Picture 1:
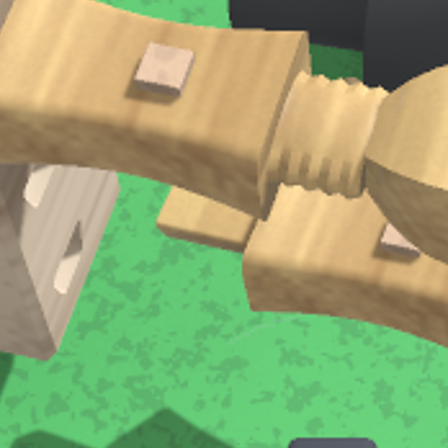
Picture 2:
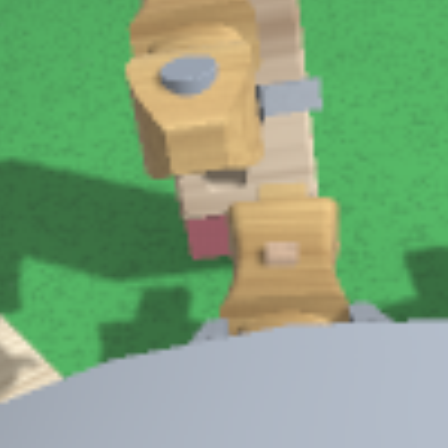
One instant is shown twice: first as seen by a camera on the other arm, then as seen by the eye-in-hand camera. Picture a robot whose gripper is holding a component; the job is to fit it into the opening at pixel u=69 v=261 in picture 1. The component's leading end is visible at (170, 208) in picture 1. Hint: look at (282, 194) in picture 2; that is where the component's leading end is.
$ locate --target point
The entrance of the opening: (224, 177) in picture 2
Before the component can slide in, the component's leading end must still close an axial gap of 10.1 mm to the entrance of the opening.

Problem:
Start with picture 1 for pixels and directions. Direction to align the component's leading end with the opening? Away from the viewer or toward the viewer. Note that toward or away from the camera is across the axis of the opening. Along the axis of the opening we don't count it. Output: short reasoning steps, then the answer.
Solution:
Picture 1: leading end at (170, 208), opening at (69, 261)
Picture 2: leading end at (282, 194), opening at (224, 177)
Let g be the gap along the axis, d the offset away from picture 1's camera, and s the offset downward in picture 1
s ≈ -9.5 mm
In picture 1 it looks 11.0 mm out along the axis: 0.96 g + 0.3 d + 0.01 s = 11.0
In picture 2 it looks 4.0 mm out along the axis: 0.5 g + 0.73 d + 0.47 s = 4.0
Solving: g = 10.1 mm, d = 4.7 mm
=> Toward
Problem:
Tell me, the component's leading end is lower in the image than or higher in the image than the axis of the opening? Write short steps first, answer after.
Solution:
Leading end at (170, 208), opening at (69, 261)
Gap along the axis ≈ 10.1 mm
Pushed straight in, it lands at (96, 192)
Its miss has a component of 73.3 px toward the top of the picture
Scale that way ≈ 7.69 px/mm
Offset = 73.3 / 7.69 = 9.5 mm
=> Higher
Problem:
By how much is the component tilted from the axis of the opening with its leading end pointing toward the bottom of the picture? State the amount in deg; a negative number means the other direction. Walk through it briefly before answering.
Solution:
Leading end at (170, 208)
30 mm back along its center line: (387, 257)
If it were straight, that would be at (392, 255)
The difference has a component of 2.8 px toward the bottom of the picture
At about 7.77 px/mm, that's 2.8 / 7.77 = 0.4 mm
Its tail end leans asin(0.4 / 30) = 1° that way, so its leading end points toward the top of the picture
=> -1
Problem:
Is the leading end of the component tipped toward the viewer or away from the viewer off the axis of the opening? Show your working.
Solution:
If it were straight, the component would be seen about 75° from end-on
It's seen about 70° from end-on
Its tail end leans 75 - 70 = 5° toward the viewer, so its leading end points away from the viewer
=> Away
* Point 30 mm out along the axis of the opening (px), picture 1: (294, 310)
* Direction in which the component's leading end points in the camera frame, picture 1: [-0.96, -0.21, 0.18]
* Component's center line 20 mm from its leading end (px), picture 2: (283, 247)
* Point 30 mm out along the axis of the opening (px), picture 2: (229, 262)
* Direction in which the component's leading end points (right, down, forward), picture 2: [0.13, -0.49, 0.86]
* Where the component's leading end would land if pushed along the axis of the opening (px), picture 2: (278, 168)
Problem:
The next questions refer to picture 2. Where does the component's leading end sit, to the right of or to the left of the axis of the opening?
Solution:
Right
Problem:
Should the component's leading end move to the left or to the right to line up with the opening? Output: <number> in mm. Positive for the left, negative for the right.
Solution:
10.6
